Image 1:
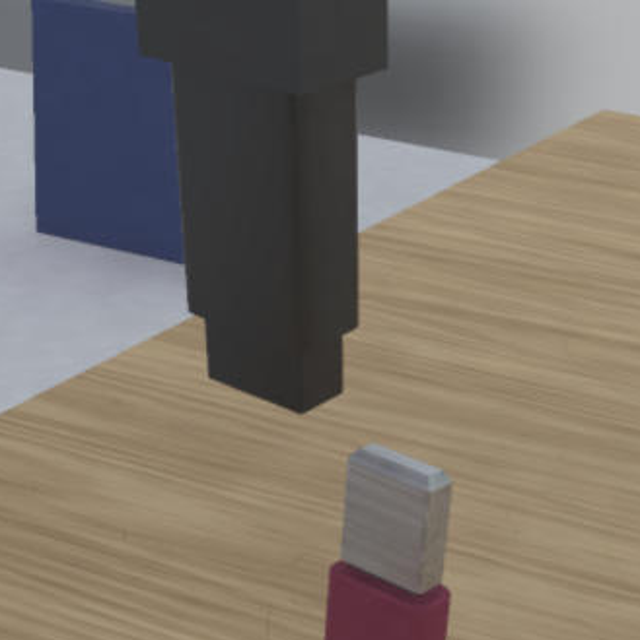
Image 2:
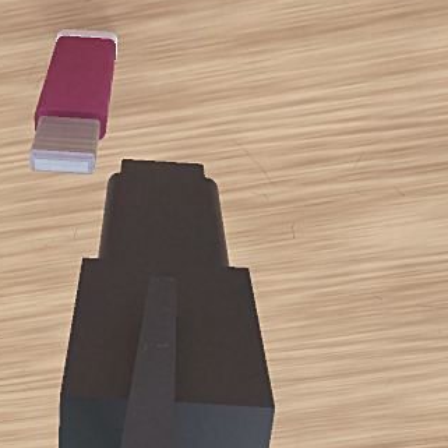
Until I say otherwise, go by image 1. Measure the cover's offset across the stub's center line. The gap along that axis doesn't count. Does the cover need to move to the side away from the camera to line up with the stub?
No
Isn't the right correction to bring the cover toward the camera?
Yes
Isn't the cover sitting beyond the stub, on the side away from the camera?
Yes
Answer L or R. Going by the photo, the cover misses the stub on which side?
L
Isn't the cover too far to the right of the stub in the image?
No
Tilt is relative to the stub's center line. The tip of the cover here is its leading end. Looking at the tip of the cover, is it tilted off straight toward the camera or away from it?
Away
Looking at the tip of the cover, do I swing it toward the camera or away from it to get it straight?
Toward
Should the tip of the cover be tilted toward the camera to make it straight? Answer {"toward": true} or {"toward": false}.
{"toward": true}
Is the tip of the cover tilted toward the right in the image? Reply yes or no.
yes
